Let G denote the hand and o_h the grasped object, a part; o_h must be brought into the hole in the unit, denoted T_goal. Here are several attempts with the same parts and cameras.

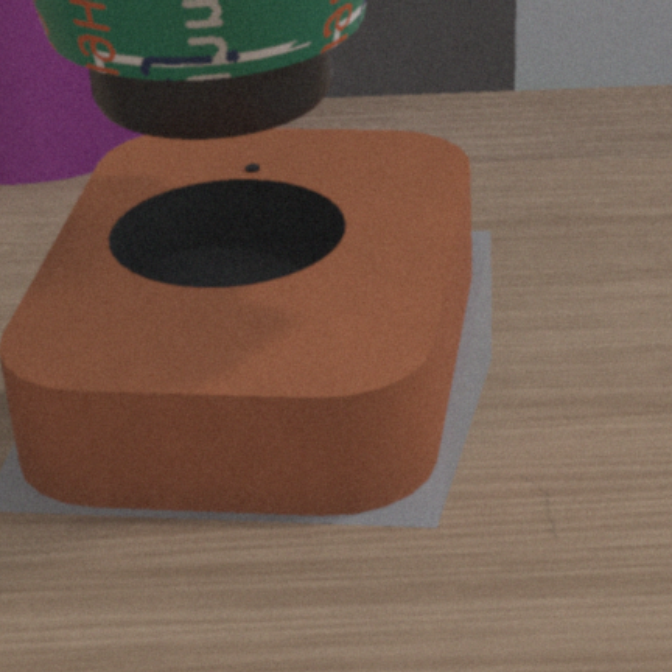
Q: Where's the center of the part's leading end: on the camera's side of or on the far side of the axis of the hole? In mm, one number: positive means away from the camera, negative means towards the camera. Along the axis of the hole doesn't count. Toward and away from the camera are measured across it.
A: 0.0
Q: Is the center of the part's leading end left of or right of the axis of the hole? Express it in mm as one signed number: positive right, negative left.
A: 0.0
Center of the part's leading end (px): [213, 91]
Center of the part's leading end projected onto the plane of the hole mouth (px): [227, 230]

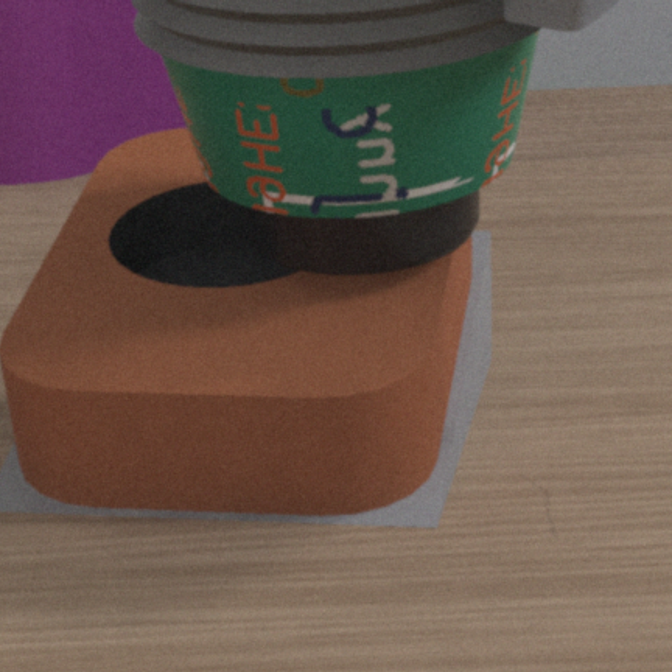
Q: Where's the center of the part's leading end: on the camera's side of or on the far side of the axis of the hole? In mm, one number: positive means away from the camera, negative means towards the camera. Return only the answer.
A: -6.5
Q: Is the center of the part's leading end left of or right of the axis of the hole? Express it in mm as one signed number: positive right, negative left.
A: 16.8
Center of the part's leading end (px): [362, 228]
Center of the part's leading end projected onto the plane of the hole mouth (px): [363, 244]

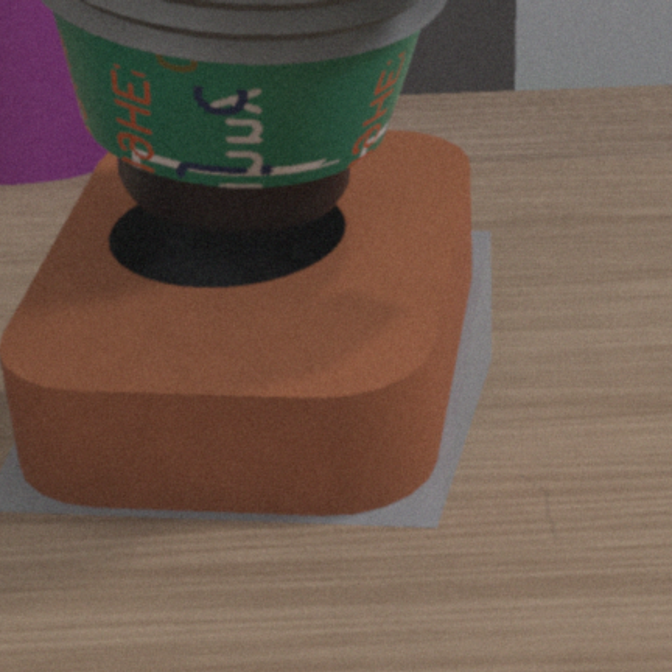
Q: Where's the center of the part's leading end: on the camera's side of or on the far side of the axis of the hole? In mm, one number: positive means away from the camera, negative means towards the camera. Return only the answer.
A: 2.7
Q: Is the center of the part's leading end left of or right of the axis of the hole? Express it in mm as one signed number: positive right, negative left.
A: 1.5
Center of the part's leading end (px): [234, 178]
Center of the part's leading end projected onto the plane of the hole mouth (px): [238, 220]

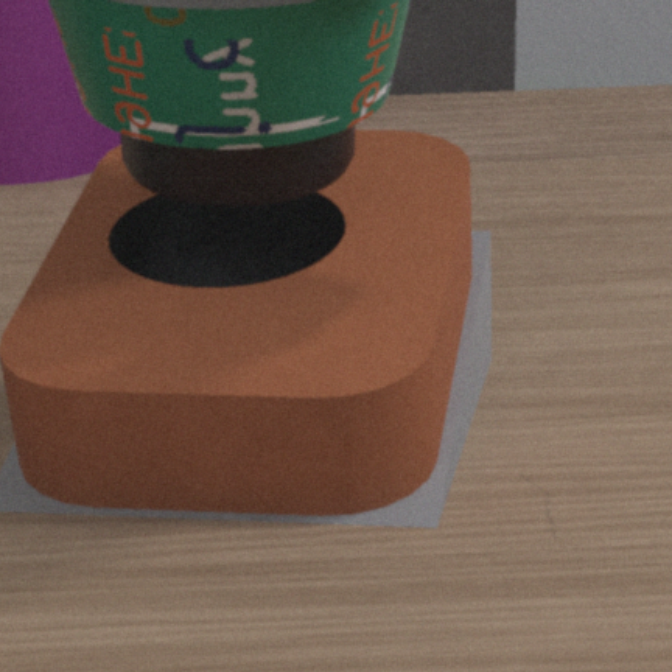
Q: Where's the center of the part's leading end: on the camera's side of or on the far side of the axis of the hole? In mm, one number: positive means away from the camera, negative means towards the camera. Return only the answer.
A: 2.5
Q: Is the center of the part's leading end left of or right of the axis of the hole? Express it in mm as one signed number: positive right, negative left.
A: 2.3
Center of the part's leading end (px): [239, 160]
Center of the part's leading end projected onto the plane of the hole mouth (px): [245, 220]

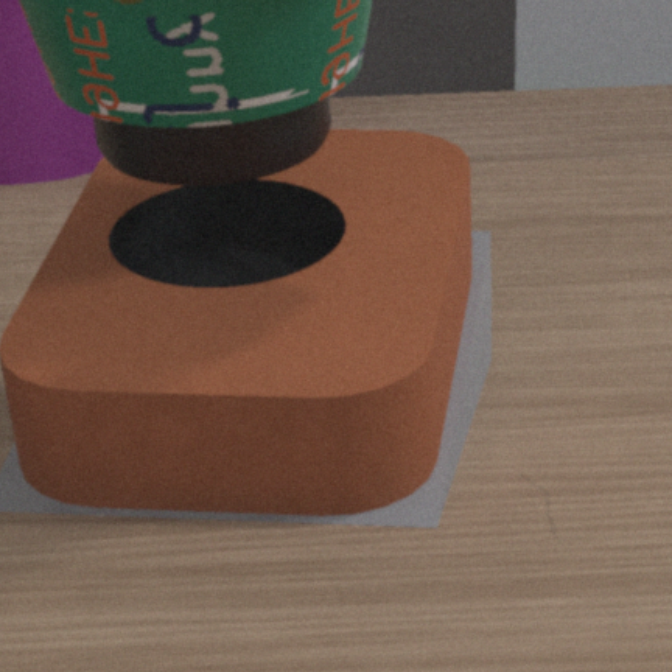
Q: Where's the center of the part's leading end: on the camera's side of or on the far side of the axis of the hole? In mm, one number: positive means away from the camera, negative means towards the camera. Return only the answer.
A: 2.4
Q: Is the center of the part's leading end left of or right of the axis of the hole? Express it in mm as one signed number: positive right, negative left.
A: -0.4
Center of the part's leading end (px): [215, 140]
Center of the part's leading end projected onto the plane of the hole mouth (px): [223, 222]

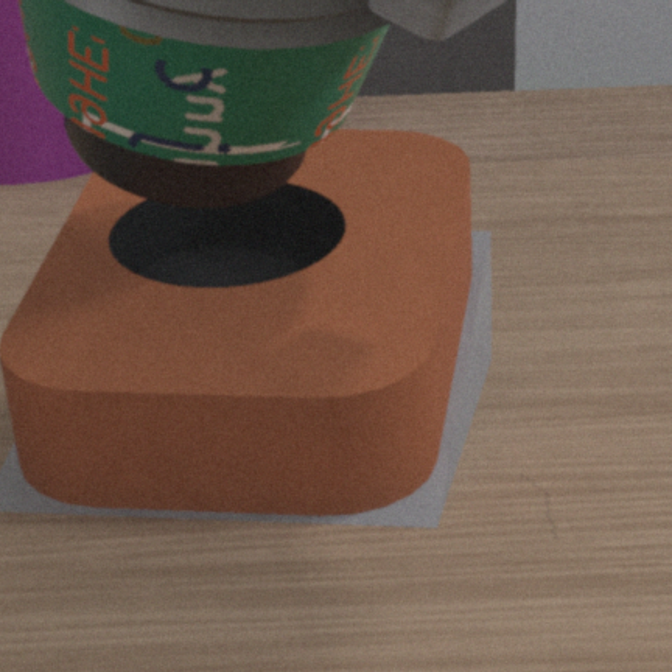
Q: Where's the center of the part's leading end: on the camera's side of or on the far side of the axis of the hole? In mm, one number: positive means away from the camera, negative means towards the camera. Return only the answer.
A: -4.7
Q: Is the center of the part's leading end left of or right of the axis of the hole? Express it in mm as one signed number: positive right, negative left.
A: -3.9
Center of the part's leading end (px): [185, 139]
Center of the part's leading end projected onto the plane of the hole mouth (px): [197, 251]

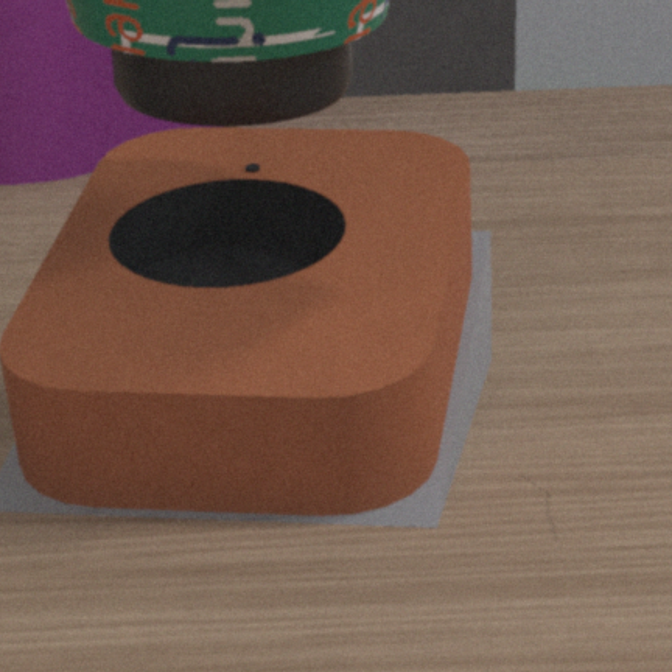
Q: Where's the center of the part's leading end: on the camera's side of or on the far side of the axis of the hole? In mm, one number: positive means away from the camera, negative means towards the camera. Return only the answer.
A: 2.8
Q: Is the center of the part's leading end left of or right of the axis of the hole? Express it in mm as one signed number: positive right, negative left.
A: 2.5
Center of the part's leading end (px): [233, 87]
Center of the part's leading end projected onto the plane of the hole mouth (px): [246, 219]

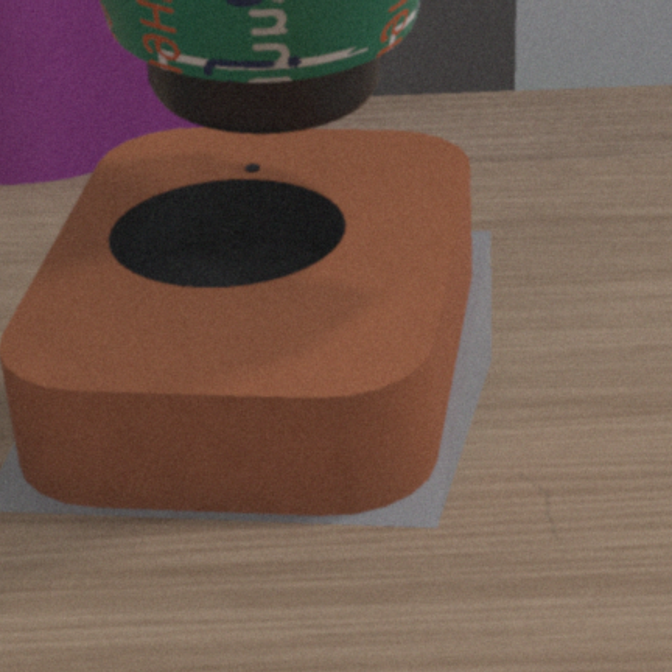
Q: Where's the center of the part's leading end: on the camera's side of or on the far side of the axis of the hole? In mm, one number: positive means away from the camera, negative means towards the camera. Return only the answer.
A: 6.9
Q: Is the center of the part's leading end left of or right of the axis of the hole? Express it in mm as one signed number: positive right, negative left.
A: 6.4
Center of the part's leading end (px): [265, 80]
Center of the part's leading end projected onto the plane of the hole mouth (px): [275, 202]
